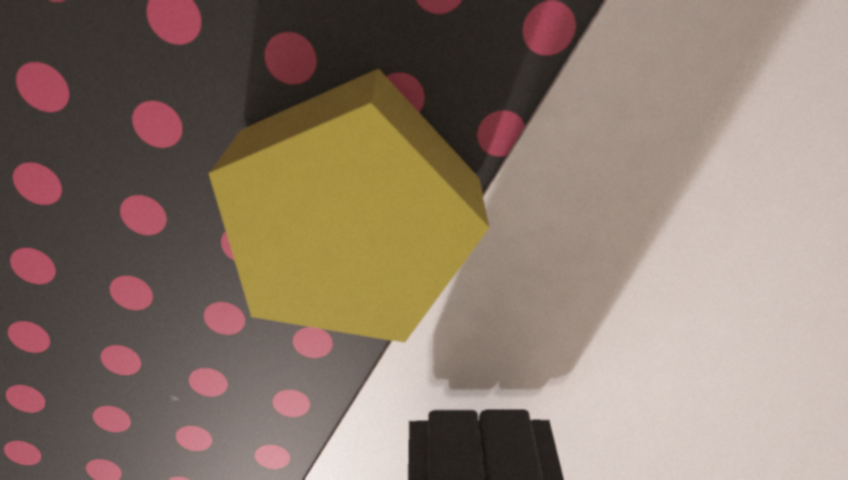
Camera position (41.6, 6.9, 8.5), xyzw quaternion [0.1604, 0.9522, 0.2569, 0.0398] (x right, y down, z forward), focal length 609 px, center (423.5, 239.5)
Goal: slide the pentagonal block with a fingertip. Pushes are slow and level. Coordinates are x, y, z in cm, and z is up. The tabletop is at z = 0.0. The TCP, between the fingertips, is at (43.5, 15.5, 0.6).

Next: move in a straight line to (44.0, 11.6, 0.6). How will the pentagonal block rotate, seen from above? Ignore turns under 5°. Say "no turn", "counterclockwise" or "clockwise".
no turn
